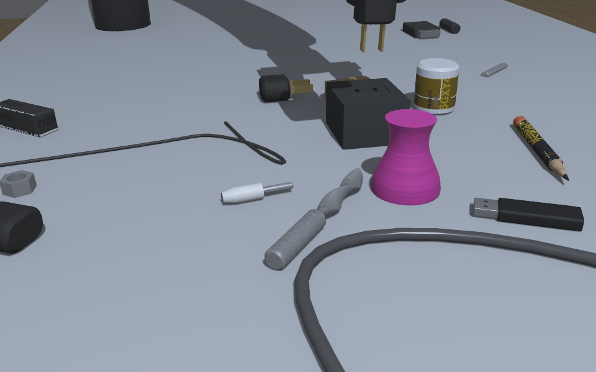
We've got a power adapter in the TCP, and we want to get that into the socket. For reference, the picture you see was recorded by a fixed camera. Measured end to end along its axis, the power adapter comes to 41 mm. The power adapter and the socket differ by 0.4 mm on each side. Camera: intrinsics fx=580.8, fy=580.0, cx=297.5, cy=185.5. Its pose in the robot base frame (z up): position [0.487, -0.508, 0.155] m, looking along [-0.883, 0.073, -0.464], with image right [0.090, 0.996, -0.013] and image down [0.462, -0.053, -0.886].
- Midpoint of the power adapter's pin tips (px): [371, 51]
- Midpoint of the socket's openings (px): [365, 89]
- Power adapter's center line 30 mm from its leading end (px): [375, 4]
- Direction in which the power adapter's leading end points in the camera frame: [-0.03, 0.89, 0.46]

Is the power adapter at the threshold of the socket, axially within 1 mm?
No
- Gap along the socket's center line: 25 mm
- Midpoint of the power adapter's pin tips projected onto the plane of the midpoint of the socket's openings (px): [369, 87]

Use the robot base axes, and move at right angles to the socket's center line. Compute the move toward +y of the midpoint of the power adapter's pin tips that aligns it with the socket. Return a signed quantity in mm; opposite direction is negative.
-4

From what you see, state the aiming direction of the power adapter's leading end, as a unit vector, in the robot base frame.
[0.00, -0.04, -1.00]

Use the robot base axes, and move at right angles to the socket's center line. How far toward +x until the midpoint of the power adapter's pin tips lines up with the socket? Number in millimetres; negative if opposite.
5

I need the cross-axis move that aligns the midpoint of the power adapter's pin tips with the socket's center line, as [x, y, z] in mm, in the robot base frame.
[4.6, -3.7, 0.0]

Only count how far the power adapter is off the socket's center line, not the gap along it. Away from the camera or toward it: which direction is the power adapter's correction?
Toward the camera.

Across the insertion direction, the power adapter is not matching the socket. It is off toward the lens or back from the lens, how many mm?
Back from the lens, 5 mm.

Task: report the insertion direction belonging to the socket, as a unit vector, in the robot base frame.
[0.00, 0.00, -1.00]

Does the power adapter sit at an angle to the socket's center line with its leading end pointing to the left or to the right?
Left

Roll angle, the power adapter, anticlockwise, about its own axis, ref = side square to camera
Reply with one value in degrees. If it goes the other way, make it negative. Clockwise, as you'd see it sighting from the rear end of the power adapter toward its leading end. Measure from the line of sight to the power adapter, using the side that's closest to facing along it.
20
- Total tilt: 2 degrees
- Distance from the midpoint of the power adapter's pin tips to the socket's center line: 6 mm
